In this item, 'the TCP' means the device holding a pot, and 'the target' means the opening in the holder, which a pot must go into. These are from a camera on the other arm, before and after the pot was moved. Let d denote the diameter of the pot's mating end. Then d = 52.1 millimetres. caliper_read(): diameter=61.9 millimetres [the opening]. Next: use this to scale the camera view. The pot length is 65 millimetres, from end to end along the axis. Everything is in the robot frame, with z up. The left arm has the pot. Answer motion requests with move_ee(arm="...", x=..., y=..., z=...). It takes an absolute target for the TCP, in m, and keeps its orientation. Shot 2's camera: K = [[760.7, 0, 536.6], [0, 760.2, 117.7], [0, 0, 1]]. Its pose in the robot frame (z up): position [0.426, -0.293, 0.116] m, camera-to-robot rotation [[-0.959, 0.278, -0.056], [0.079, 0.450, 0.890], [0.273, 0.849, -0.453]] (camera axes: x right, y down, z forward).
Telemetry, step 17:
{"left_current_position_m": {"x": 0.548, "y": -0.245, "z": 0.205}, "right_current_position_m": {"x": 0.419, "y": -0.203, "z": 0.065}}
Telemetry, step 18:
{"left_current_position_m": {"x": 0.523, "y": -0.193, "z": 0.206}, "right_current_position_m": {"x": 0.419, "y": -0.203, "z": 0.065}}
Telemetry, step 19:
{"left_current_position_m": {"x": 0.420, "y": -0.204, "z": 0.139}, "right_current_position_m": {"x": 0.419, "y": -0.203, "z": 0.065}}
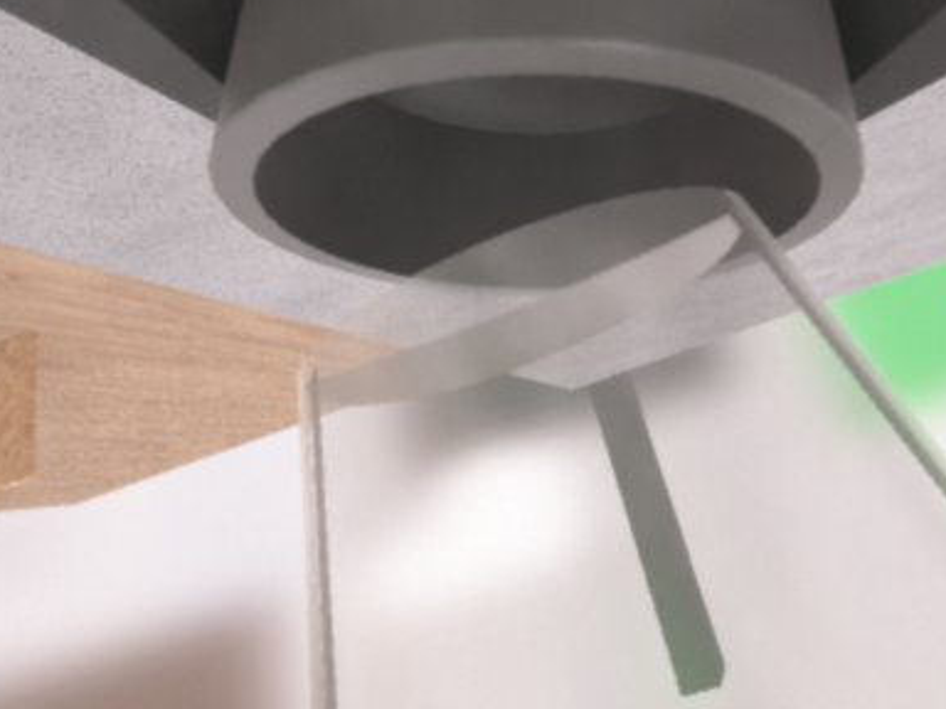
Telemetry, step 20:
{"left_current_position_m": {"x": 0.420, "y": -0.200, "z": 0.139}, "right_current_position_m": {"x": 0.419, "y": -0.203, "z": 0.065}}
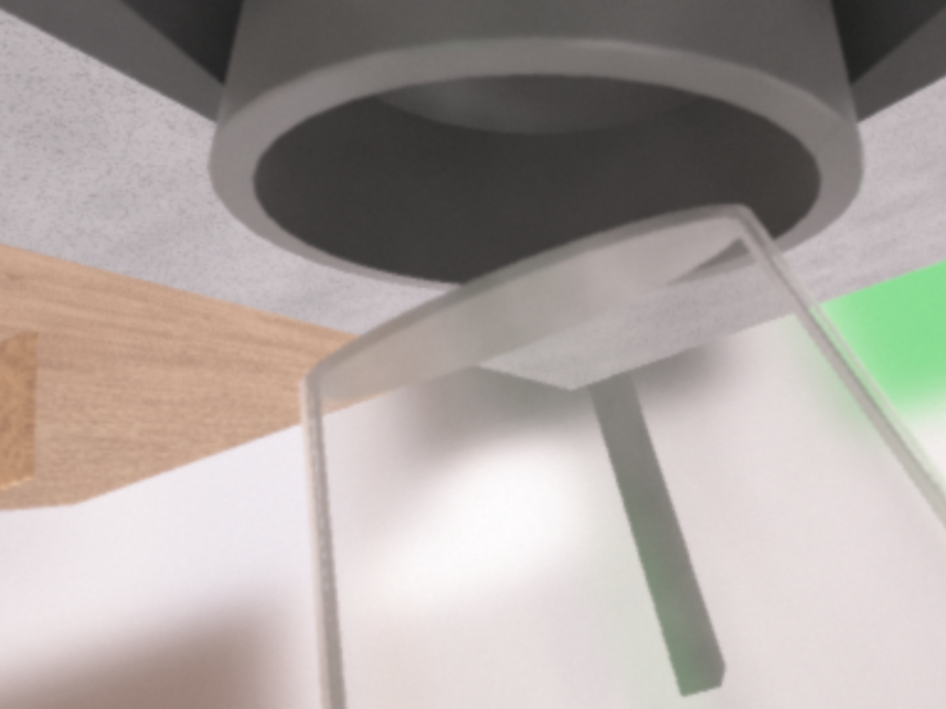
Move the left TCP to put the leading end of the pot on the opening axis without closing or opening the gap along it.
move_ee(arm="left", x=0.419, y=-0.203, z=0.139)

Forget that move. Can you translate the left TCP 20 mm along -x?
move_ee(arm="left", x=0.400, y=-0.200, z=0.139)
